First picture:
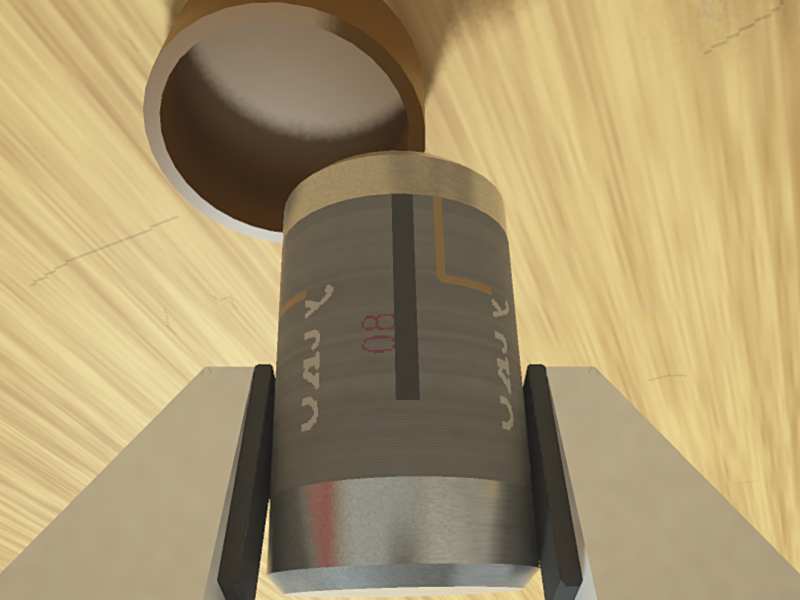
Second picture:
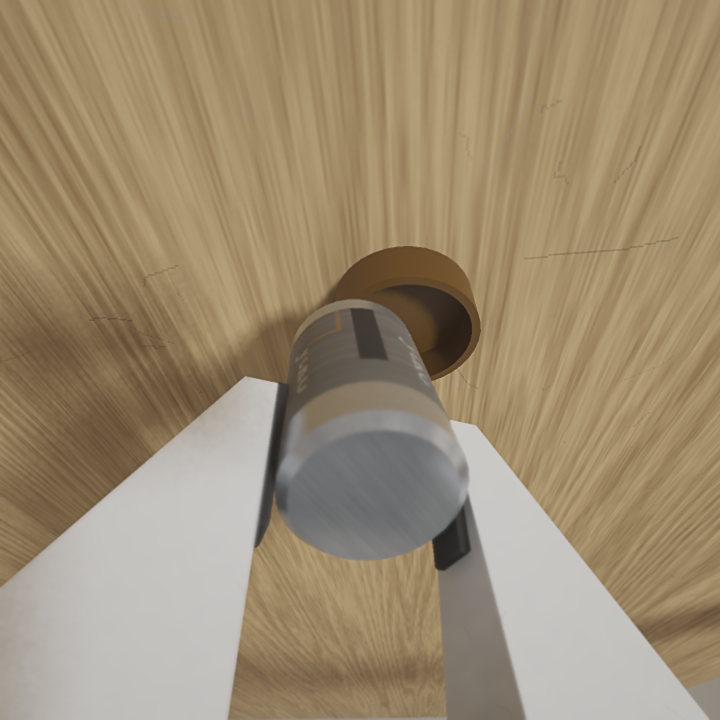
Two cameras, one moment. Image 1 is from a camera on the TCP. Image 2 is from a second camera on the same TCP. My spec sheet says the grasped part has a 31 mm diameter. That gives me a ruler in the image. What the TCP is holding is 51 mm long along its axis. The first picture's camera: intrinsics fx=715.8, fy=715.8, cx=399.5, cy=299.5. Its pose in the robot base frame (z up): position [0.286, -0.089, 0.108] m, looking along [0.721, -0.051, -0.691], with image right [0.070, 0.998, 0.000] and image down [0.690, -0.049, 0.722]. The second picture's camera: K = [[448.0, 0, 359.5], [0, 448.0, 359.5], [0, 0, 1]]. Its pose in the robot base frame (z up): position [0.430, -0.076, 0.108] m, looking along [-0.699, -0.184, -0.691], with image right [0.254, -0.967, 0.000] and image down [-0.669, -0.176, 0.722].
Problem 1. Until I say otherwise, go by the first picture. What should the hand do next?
Tilt the grasped part's tail end 4° to the left and 19° nearer to the camera, pivoting on its leading end. Move the grasped part 16.8 mm to the left. Then slide it straight in.
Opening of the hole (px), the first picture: (286,140)
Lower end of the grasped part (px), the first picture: (394,207)
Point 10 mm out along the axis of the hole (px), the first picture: (279,179)
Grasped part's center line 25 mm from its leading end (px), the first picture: (398,374)
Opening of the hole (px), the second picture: (405,338)
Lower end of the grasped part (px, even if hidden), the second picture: (351,354)
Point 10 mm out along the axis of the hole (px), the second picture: (407,363)
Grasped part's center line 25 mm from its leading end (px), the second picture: (360,408)
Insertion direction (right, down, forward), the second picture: [0.00, -0.72, 0.69]
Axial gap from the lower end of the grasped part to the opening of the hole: 13.8 mm
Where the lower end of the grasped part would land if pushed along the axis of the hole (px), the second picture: (352,318)
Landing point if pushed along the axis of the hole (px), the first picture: (395,151)
